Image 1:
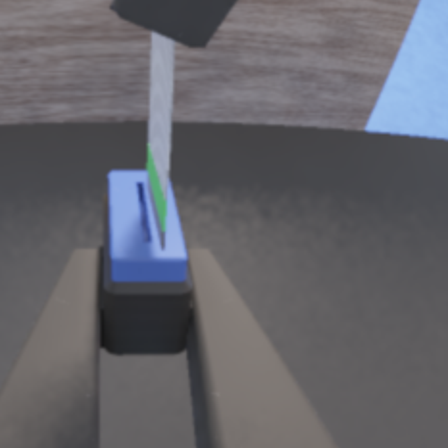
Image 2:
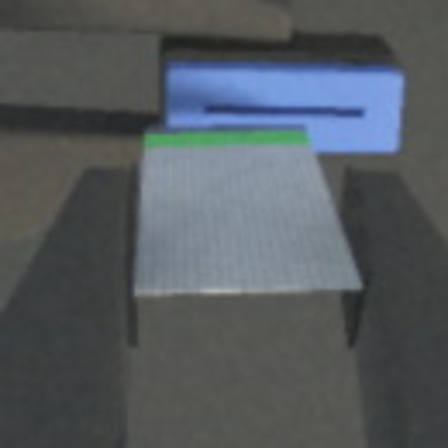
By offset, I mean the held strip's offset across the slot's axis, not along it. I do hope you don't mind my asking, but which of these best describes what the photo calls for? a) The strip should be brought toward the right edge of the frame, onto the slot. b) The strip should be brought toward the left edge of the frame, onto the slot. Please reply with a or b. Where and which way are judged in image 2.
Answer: a
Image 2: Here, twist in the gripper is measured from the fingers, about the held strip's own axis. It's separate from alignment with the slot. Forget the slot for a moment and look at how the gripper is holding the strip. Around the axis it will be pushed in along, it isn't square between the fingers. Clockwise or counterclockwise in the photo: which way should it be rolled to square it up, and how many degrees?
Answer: clockwise, 1.9 degrees
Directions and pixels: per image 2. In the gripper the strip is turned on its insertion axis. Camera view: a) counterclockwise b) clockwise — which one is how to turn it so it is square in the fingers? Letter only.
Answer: b
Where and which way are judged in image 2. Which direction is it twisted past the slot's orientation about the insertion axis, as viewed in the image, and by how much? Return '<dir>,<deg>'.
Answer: counterclockwise,1.9
